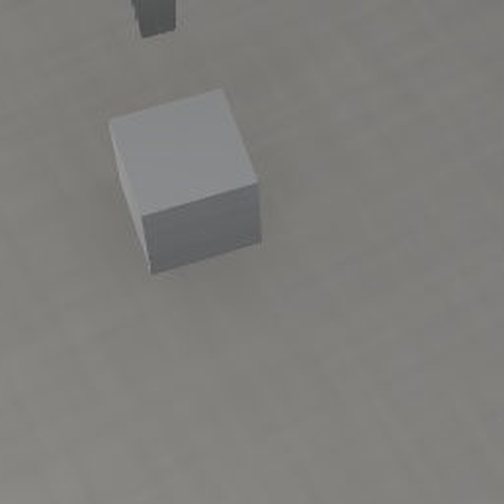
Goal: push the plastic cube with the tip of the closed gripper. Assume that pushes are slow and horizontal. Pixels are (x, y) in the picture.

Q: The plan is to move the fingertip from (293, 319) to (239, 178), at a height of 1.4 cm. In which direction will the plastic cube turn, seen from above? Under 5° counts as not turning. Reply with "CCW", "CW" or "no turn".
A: CCW

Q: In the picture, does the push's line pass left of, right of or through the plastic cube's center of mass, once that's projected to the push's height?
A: Right of it
